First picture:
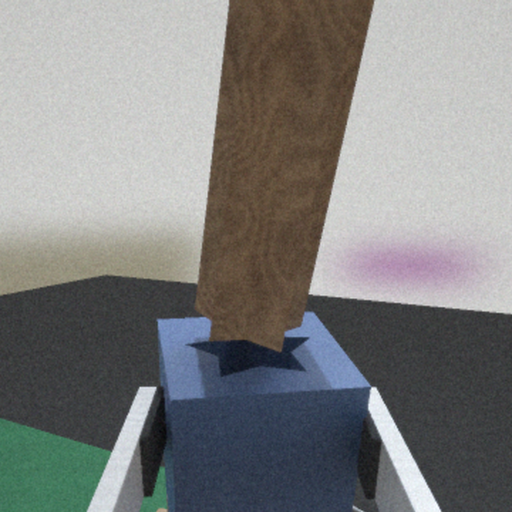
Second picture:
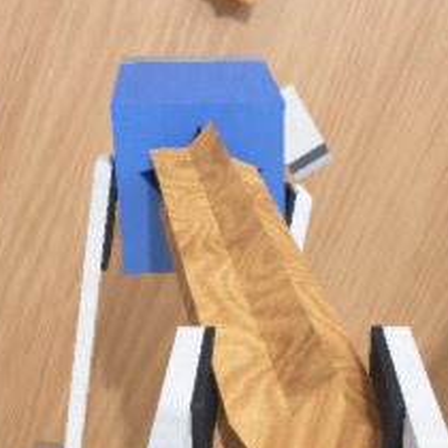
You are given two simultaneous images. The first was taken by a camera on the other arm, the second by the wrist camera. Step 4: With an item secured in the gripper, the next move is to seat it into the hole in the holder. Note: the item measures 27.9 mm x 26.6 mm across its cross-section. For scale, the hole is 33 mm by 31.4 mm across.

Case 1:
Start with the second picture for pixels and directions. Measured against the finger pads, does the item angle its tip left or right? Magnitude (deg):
12.1° left

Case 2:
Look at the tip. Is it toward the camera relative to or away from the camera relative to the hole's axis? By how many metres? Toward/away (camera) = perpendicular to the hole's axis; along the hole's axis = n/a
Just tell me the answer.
0.0056 m toward

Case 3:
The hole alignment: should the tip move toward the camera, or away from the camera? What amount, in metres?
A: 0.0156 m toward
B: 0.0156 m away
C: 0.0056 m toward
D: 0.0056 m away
D

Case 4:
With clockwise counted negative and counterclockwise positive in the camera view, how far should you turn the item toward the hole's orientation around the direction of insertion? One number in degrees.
+13.2°

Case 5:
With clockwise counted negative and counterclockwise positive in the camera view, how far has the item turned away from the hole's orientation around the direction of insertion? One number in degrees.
-13.2°

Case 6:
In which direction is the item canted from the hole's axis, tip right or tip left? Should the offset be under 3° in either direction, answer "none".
Left

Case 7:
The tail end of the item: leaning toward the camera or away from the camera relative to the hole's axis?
Away
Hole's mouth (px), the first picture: (252, 349)
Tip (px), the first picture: (247, 325)
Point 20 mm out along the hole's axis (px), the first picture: (255, 269)
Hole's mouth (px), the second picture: (201, 190)
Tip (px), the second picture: (199, 174)
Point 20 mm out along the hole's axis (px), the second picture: (204, 215)
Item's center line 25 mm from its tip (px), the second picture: (215, 213)
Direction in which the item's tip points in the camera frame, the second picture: [-0.21, -0.53, 0.82]
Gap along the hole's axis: 0.0042 m
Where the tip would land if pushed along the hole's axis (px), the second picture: (199, 170)
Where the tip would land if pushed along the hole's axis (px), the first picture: (246, 340)
